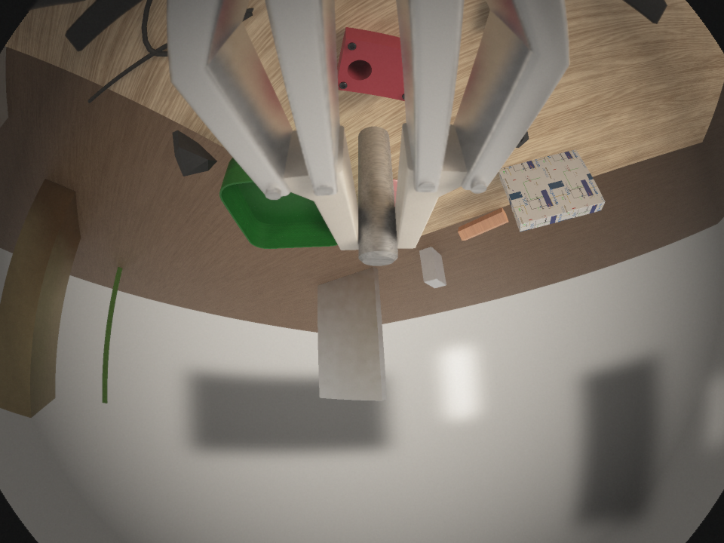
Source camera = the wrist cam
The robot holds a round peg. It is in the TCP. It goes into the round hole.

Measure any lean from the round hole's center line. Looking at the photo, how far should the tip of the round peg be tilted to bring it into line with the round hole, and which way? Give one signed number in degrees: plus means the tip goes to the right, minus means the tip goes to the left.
-3°
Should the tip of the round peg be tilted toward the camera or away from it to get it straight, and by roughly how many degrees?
Away from the camera, 6°
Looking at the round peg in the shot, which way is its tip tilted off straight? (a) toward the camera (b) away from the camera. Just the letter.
a
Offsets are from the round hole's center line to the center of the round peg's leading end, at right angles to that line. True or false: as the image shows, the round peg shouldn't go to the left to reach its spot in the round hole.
False
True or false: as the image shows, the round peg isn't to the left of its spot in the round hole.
True
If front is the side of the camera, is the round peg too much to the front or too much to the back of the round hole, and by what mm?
Too much to the back, 2.5 mm.
